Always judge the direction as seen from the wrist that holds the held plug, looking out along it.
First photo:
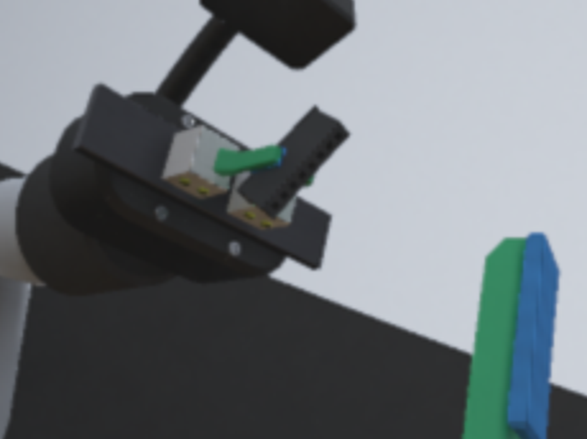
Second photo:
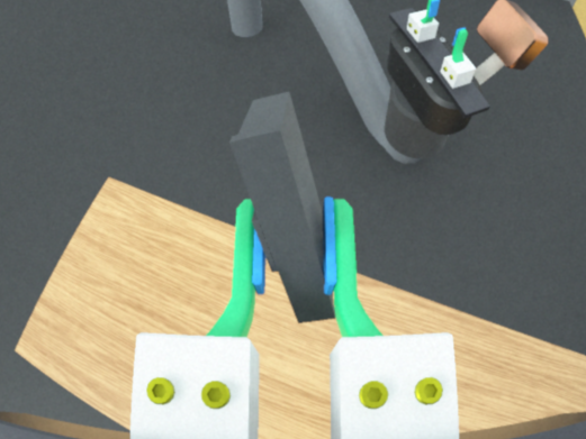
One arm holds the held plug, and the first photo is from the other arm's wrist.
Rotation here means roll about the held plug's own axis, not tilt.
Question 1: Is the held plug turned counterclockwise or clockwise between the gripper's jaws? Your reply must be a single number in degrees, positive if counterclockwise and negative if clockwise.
+14.5
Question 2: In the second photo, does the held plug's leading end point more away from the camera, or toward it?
Away
